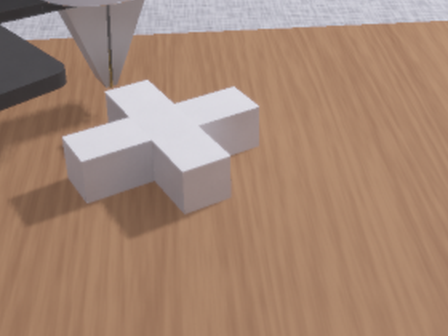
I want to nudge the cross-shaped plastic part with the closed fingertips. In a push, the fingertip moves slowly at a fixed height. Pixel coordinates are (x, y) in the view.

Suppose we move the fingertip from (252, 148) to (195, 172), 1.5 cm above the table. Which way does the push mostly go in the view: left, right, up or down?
left

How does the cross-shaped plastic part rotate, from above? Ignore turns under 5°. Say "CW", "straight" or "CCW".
CW
